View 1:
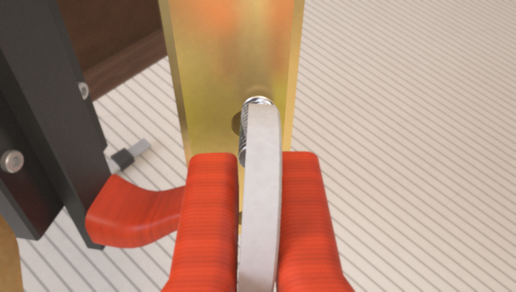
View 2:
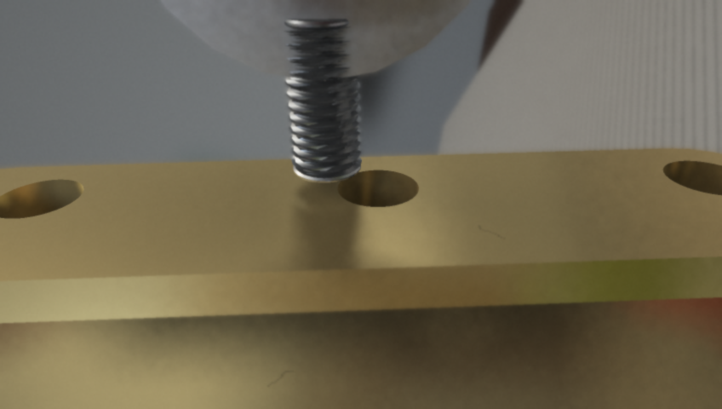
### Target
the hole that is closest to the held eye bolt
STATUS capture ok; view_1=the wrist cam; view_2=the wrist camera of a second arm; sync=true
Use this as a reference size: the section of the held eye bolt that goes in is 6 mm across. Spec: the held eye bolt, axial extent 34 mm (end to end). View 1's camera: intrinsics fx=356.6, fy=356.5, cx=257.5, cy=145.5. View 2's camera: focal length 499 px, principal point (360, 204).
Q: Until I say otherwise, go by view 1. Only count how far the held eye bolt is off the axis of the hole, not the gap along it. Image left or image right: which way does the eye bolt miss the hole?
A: Image right

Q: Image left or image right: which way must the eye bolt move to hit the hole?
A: Image left

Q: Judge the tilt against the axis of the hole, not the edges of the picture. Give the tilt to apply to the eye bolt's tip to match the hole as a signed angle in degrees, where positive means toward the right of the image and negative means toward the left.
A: -2°

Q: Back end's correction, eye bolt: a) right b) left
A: a

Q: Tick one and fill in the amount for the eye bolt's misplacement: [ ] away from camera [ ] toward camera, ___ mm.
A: Toward camera, 4.2 mm
